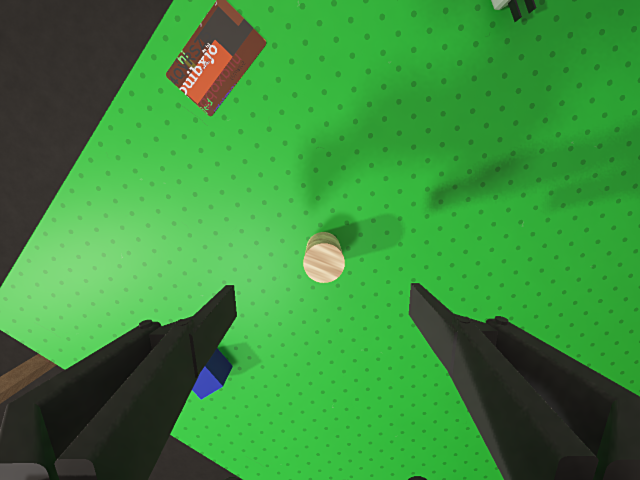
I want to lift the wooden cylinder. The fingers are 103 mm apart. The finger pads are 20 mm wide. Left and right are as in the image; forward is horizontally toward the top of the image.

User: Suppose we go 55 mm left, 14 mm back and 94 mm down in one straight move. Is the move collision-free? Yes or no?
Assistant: No
